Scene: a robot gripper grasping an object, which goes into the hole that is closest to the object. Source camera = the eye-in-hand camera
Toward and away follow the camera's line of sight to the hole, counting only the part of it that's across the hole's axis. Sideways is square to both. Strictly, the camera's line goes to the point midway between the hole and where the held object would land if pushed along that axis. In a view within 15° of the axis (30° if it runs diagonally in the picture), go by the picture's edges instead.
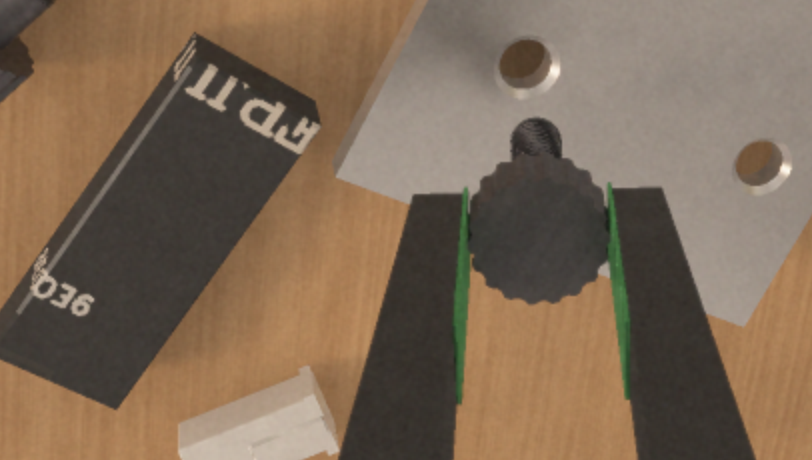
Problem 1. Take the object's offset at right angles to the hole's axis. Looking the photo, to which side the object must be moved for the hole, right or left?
Right
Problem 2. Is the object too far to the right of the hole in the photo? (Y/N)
N
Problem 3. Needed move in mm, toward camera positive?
5.3 mm
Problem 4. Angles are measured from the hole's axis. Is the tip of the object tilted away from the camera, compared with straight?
Yes
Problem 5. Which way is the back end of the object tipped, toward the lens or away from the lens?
Toward the lens
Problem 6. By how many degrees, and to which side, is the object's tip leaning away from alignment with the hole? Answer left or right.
11 degrees, right
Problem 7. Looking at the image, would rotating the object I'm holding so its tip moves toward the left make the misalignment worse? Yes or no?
No
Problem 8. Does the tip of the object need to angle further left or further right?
Further left
